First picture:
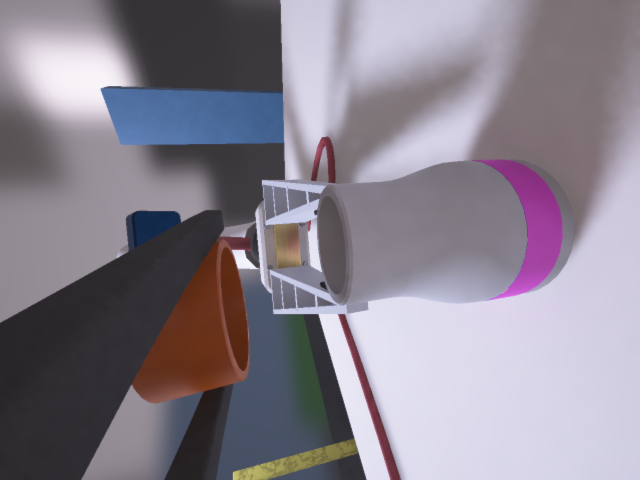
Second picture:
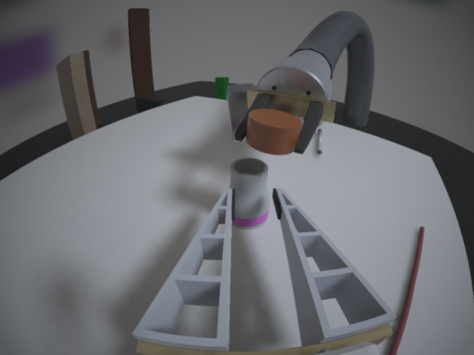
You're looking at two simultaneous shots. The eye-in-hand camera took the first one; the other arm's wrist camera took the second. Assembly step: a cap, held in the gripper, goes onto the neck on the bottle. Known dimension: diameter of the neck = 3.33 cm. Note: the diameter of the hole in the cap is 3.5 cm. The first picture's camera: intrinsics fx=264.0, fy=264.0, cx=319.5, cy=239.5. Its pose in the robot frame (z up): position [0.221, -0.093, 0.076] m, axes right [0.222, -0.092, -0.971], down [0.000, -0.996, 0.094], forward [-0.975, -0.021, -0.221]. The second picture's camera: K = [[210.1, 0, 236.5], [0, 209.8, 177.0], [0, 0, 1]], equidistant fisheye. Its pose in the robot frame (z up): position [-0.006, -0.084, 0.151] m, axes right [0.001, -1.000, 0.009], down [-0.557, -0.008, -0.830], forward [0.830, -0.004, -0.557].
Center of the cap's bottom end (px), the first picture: x=236, y=306
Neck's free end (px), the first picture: x=329, y=245
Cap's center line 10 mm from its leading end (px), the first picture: x=200, y=313
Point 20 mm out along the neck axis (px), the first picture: x=256, y=252
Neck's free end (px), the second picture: x=249, y=166
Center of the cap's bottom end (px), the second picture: x=271, y=142
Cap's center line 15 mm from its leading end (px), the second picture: x=274, y=124
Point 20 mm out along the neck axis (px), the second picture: x=250, y=145
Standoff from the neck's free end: 27.3 mm
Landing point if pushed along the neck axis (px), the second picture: x=268, y=172
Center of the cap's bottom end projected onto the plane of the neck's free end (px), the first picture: x=326, y=293
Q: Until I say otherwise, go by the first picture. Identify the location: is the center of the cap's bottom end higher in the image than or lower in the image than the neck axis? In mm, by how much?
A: 13.8 mm lower
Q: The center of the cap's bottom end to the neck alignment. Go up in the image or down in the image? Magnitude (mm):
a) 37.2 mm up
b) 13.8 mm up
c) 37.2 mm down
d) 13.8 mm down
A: b
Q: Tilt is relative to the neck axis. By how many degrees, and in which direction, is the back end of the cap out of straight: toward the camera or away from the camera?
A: 3.1°, away from the camera
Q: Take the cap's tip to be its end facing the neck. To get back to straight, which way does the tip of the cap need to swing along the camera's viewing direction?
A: Away from the camera
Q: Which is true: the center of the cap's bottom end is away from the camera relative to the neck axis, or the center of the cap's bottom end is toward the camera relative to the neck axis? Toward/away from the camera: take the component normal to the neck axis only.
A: Away
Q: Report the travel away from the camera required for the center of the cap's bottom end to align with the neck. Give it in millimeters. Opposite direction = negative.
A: -11.1
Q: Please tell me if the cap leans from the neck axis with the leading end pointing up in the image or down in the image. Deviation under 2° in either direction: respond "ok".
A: Up
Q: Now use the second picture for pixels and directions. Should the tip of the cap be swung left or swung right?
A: It should be swung right.
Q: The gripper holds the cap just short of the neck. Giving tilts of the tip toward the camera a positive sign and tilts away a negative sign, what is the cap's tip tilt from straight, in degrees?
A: -1.9°
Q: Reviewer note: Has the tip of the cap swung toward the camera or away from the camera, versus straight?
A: The tip has swung 1.9° away from the camera.
